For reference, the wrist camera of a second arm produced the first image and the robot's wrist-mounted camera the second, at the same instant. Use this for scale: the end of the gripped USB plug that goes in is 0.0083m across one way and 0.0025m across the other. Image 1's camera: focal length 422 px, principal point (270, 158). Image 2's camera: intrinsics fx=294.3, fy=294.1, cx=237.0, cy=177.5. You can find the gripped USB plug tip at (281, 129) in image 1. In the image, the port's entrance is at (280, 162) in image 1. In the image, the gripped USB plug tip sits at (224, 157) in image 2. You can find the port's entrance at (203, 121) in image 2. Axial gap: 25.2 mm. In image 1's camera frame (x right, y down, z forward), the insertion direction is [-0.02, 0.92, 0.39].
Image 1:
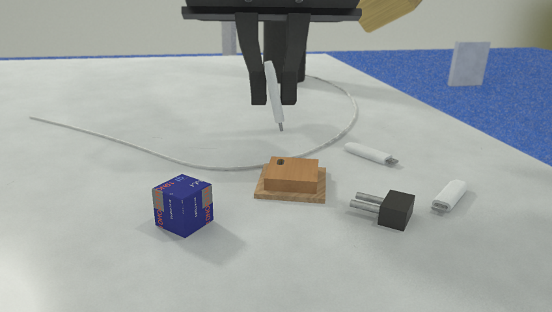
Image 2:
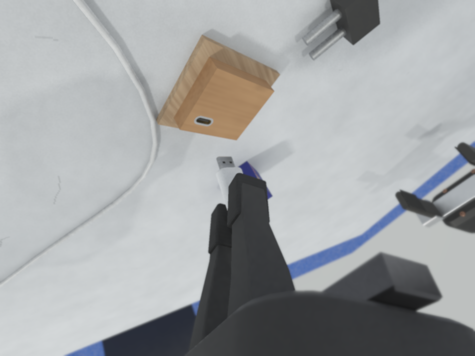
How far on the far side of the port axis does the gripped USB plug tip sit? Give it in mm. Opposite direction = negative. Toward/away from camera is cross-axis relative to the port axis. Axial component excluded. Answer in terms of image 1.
0

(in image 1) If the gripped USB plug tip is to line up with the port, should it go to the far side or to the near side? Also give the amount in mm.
0 mm

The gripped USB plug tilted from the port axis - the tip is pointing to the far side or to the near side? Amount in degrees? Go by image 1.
1° to the near side

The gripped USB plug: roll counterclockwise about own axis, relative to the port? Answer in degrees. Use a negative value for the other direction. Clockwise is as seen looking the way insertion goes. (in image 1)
+11

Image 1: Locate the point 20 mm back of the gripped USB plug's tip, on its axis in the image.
(276, 103)

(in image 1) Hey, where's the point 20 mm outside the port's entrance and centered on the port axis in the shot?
(281, 136)

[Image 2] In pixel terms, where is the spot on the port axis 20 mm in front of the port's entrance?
(219, 149)

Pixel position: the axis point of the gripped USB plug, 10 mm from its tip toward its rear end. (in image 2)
(230, 176)

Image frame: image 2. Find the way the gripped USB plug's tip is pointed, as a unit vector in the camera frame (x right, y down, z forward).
[-0.31, -0.88, 0.37]

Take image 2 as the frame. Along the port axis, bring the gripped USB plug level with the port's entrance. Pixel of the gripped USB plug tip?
(203, 121)

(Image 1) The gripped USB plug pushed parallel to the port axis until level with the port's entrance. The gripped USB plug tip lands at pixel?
(280, 161)
